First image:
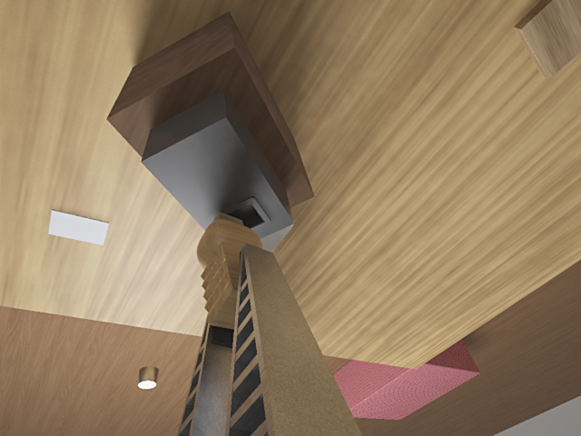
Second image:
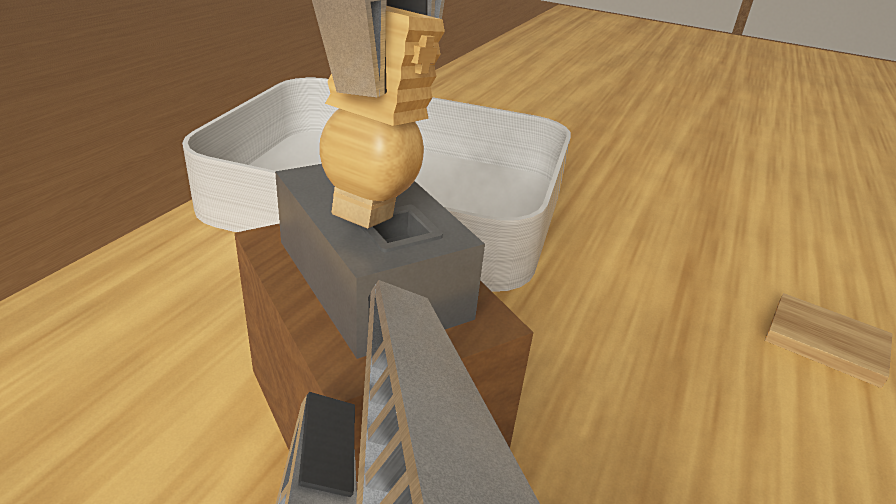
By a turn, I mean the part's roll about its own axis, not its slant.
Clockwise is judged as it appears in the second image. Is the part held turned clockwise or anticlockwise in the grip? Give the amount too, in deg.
4 deg clockwise
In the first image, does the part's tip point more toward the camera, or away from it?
Away
